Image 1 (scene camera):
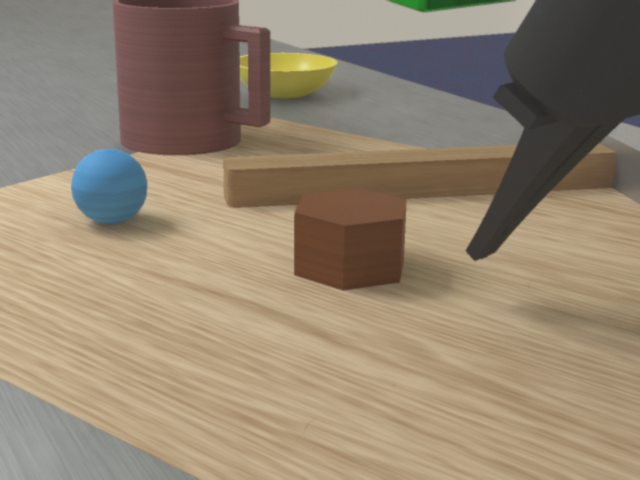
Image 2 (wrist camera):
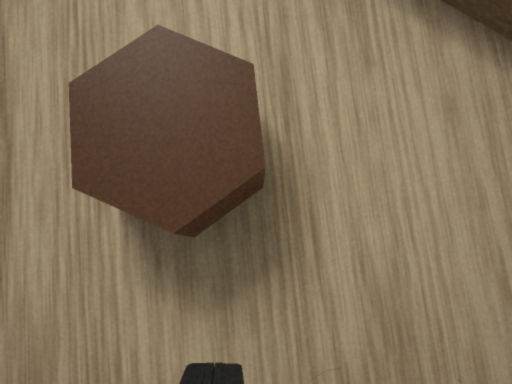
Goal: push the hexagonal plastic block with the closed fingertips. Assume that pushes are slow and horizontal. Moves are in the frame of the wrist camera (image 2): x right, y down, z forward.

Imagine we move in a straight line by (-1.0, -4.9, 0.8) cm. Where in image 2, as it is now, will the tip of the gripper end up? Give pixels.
(181, 176)

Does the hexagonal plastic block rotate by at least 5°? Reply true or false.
false

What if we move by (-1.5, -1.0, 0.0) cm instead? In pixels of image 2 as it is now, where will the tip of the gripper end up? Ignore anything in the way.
(156, 331)
